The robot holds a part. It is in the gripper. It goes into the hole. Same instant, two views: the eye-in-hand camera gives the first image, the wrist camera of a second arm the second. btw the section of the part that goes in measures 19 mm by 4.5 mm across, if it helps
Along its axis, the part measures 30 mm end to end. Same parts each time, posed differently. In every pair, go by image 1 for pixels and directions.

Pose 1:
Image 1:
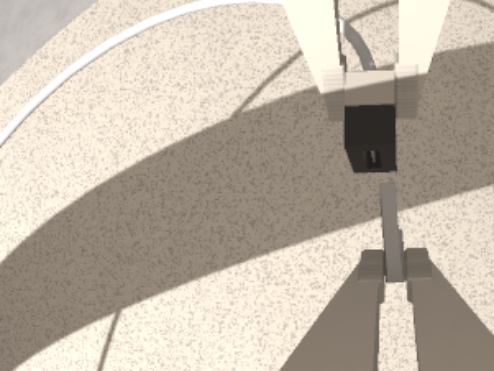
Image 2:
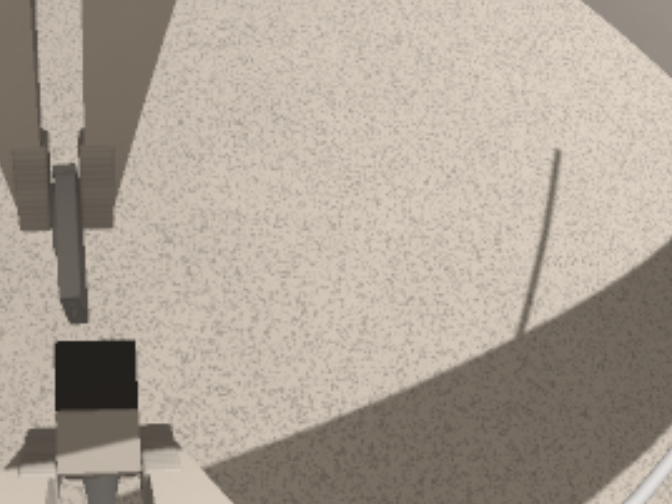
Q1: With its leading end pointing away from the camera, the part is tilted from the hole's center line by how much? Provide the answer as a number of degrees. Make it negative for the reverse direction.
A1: -3

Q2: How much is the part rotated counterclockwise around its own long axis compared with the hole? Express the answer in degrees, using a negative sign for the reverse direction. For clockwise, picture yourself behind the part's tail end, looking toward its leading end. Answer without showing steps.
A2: -3

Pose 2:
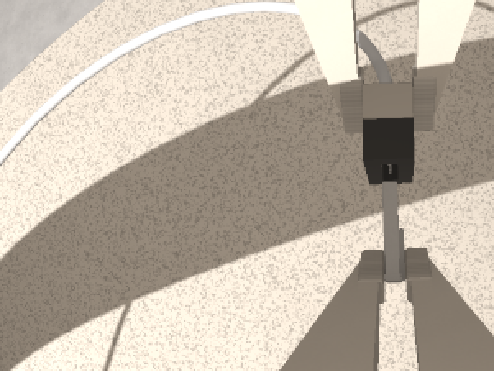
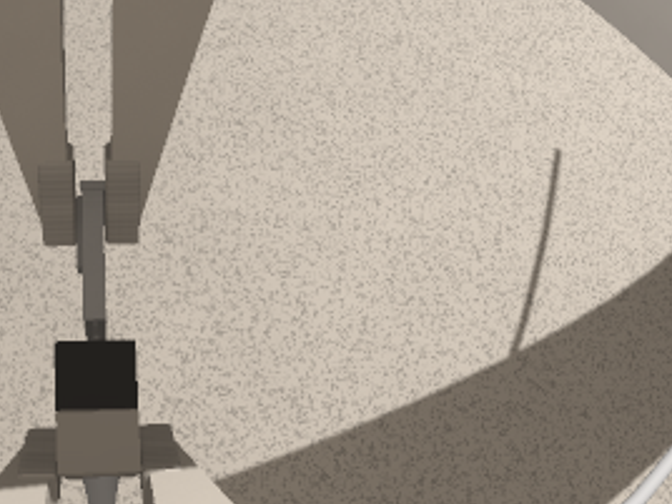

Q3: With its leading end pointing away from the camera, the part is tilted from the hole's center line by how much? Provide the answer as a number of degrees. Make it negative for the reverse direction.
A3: 0

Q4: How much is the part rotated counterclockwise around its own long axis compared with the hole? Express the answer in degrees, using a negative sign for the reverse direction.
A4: 0

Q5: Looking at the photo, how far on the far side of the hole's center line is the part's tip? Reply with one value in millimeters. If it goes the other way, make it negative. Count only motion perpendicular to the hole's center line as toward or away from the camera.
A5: 0.0

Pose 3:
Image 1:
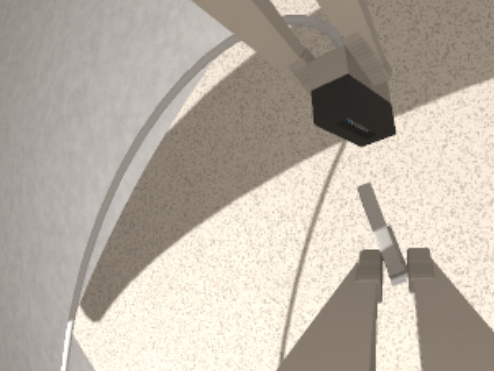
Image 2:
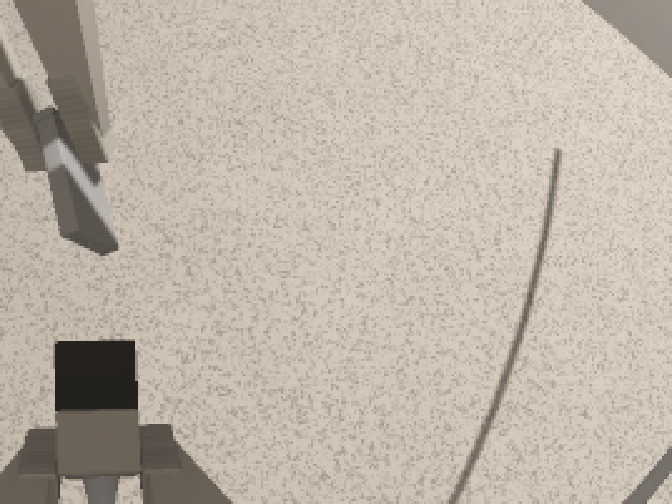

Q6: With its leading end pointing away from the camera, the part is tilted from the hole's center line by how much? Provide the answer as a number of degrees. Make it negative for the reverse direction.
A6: 5

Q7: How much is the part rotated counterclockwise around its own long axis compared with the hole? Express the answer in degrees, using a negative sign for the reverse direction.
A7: -27

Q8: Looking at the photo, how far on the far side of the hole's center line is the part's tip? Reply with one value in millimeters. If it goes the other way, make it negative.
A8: -1.7

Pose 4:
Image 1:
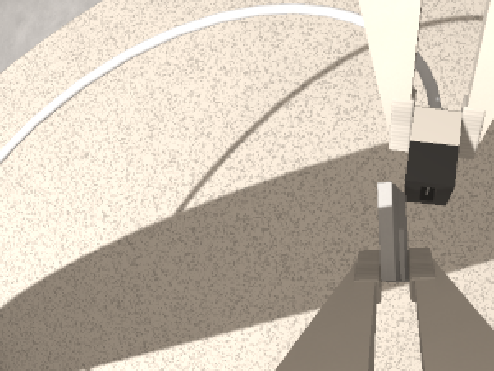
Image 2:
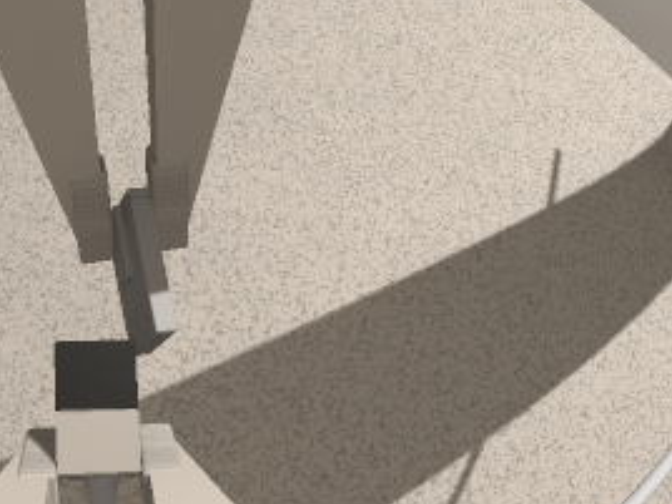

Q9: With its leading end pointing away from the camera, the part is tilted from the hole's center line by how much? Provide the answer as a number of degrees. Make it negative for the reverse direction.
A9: 0

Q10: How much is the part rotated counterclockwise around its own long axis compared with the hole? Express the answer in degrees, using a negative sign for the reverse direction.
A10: 13
